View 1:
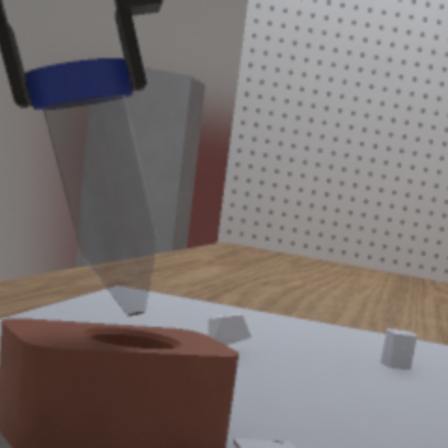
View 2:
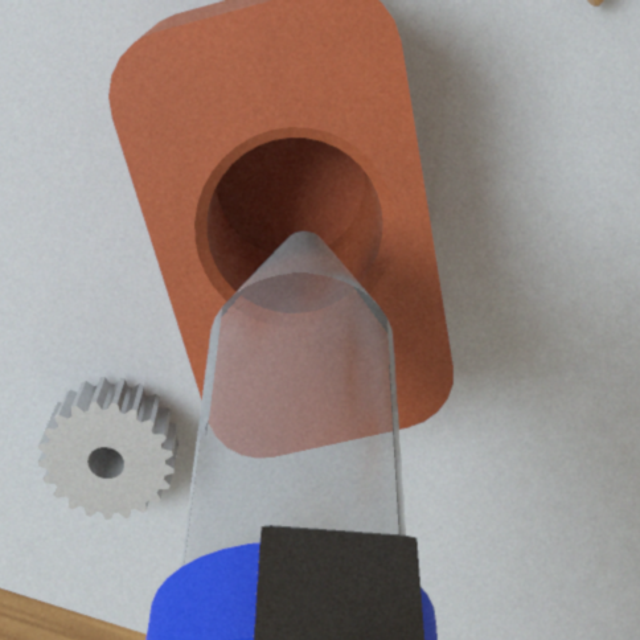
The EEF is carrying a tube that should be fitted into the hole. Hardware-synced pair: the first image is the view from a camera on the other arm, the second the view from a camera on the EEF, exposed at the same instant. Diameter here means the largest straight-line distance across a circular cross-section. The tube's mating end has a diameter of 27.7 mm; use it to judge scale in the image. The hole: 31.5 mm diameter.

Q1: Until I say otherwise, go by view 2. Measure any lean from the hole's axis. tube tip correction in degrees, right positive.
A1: -5
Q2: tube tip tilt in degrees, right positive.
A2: 5
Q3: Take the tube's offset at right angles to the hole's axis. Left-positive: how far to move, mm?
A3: 1.3 mm
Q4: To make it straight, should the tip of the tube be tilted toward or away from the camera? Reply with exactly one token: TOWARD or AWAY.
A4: AWAY
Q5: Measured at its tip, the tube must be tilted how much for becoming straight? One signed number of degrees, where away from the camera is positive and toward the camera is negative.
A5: +19°
